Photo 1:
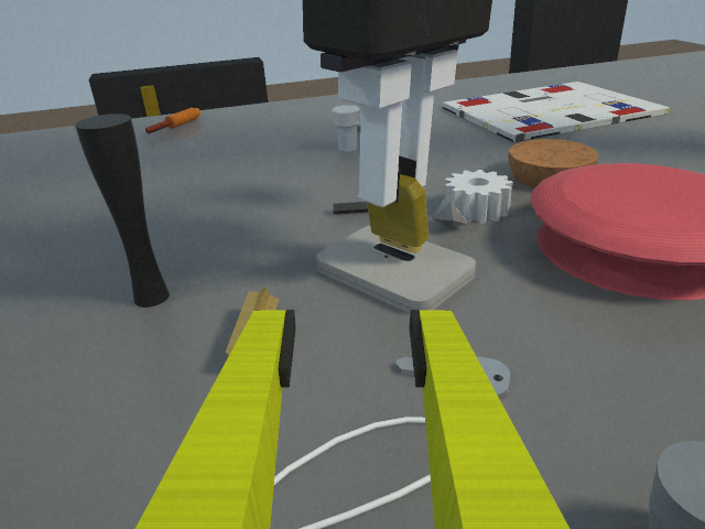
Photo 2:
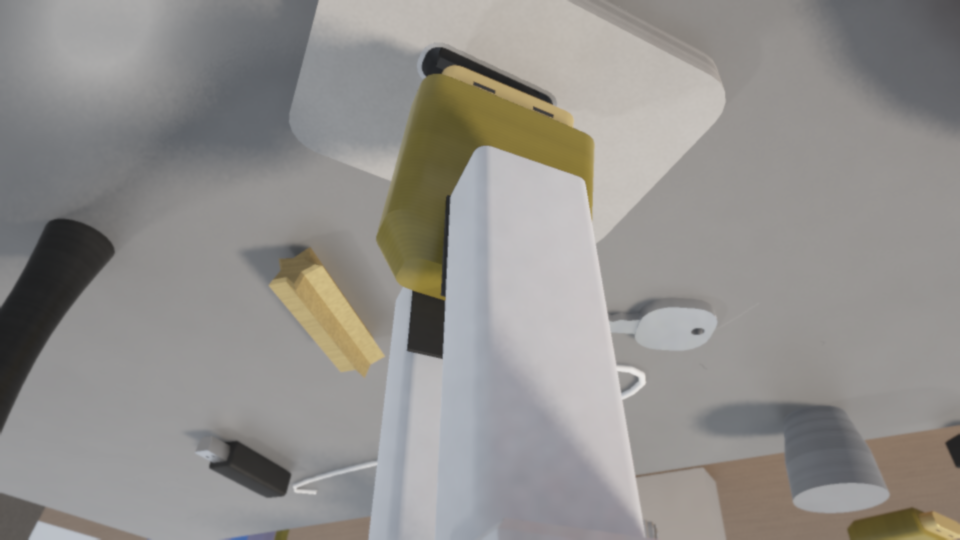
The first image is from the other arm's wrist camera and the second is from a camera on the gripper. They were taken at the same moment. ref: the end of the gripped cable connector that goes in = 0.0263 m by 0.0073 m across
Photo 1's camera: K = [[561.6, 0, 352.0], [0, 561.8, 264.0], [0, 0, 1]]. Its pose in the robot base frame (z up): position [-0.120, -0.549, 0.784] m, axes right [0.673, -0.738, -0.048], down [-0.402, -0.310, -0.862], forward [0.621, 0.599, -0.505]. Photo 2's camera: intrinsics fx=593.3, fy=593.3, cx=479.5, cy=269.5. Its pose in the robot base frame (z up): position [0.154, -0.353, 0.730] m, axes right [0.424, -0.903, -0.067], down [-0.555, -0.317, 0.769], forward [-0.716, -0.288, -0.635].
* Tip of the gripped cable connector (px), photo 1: (400, 244)
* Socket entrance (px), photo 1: (393, 252)
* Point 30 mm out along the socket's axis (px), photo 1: (393, 202)
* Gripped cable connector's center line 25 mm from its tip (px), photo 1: (396, 205)
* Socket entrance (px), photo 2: (488, 87)
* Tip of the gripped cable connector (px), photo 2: (507, 102)
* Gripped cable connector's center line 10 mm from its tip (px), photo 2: (501, 141)
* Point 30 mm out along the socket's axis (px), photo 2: (477, 195)
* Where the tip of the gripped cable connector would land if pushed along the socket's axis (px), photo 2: (508, 86)
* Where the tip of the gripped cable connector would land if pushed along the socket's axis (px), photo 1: (400, 252)
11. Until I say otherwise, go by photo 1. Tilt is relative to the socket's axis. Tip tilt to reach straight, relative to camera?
6.5° toward the camera.
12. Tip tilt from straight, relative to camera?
6.5° away from the camera.
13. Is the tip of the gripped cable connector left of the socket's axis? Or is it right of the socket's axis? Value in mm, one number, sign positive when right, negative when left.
3.8
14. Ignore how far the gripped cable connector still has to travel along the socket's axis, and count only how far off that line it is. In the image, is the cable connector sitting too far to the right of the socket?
Yes
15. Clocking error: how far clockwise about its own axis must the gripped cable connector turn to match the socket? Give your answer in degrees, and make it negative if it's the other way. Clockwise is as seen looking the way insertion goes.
2.0
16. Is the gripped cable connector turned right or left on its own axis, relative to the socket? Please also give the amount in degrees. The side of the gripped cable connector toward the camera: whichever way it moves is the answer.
Right, 2.0 degrees
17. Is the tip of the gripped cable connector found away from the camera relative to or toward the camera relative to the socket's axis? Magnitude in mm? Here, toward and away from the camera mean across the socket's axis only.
Toward, 0.6 mm
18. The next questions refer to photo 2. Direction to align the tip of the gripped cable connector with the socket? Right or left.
Left
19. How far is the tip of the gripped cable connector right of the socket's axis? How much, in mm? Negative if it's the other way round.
3.8
